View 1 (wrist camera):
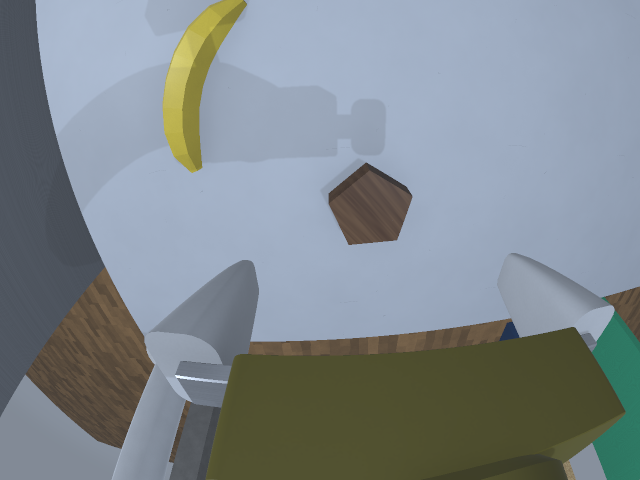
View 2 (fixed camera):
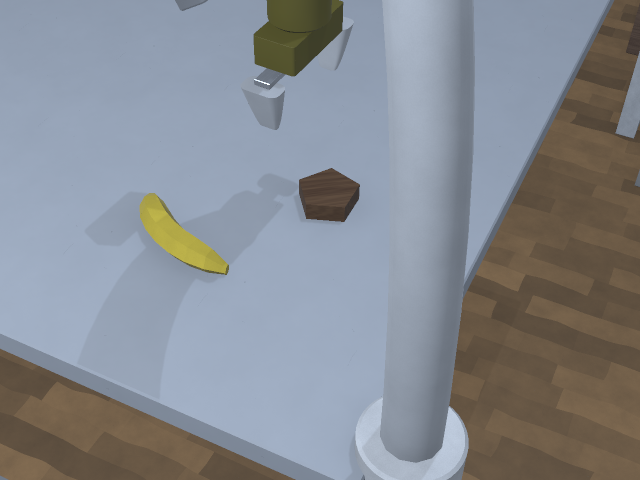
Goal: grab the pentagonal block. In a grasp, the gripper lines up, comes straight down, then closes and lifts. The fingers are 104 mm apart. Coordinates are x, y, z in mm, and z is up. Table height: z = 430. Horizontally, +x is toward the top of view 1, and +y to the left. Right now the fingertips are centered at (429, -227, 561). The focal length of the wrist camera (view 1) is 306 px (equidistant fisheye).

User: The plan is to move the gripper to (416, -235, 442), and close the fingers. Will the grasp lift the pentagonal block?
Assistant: Yes

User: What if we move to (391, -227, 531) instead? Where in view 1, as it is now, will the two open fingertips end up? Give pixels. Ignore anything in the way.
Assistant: (275, 297) and (457, 291)

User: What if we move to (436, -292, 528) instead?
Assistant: (403, 224) and (564, 224)

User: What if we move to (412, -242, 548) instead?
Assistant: (298, 289) and (503, 280)

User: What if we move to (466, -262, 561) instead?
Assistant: (349, 190) and (582, 197)

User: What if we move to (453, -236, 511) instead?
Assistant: (288, 176) and (482, 177)

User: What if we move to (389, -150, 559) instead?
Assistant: (136, 326) and (325, 336)

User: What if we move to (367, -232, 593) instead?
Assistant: (275, 420) and (486, 404)

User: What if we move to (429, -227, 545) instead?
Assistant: (263, 254) and (486, 249)
